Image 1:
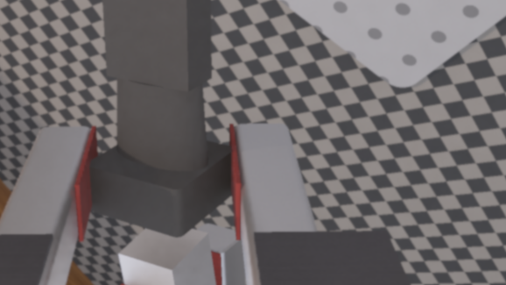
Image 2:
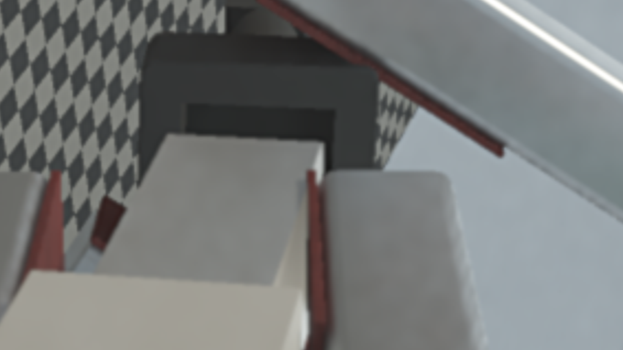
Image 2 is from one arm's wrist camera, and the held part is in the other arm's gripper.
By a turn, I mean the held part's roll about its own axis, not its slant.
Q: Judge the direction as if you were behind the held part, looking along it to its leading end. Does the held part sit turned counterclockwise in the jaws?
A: no
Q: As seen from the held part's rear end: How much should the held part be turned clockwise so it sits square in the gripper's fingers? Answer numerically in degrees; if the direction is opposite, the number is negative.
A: -31
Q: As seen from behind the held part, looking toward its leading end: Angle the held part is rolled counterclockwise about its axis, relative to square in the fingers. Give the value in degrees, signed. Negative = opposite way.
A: -31
